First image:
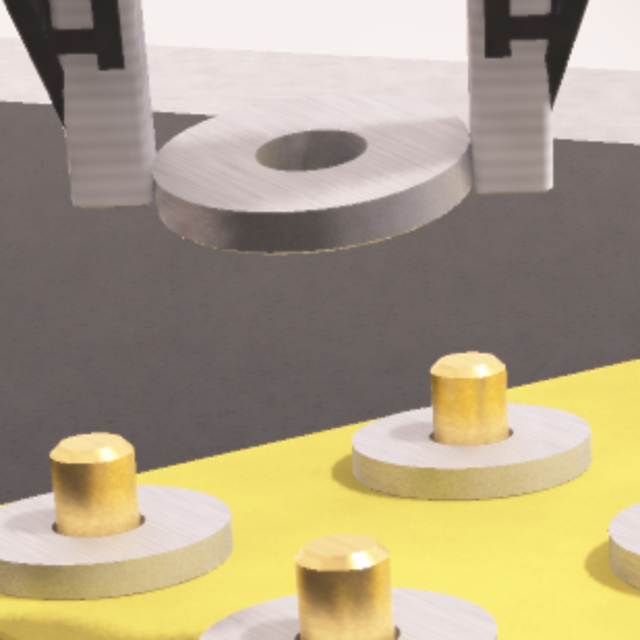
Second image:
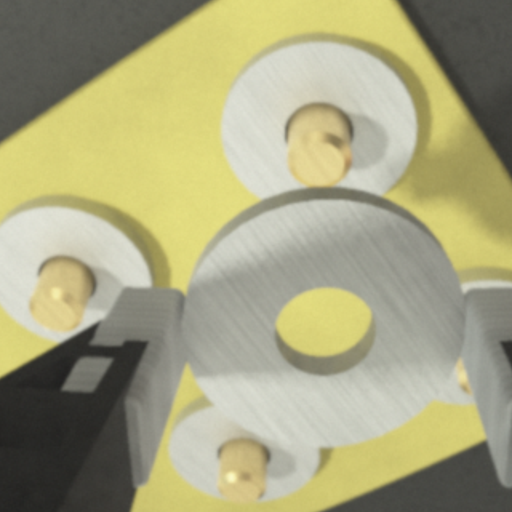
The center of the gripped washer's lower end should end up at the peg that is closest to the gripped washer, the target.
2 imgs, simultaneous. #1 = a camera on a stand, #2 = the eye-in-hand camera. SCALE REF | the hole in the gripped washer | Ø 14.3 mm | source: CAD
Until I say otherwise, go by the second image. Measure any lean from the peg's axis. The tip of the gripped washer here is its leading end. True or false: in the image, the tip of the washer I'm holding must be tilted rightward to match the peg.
True
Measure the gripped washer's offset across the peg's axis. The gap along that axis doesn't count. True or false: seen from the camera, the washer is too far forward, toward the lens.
True
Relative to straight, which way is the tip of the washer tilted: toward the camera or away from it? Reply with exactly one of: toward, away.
away
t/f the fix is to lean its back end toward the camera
false
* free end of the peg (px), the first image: (341, 544)
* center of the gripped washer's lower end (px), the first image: (316, 191)
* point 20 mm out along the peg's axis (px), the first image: (331, 398)
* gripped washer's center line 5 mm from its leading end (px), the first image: (311, 154)
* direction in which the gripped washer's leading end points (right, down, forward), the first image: [0.06, 0.88, 0.48]
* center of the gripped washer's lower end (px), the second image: (323, 314)
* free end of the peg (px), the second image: (319, 164)
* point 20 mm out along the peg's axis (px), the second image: (320, 221)
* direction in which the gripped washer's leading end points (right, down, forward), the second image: [-0.06, -0.24, 0.97]
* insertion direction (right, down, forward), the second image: [-0.01, -0.42, 0.91]
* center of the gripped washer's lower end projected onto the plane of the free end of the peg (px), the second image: (319, 157)
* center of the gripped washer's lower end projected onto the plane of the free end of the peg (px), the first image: (341, 548)
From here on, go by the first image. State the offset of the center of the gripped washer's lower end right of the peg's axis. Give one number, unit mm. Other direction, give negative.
-0.1
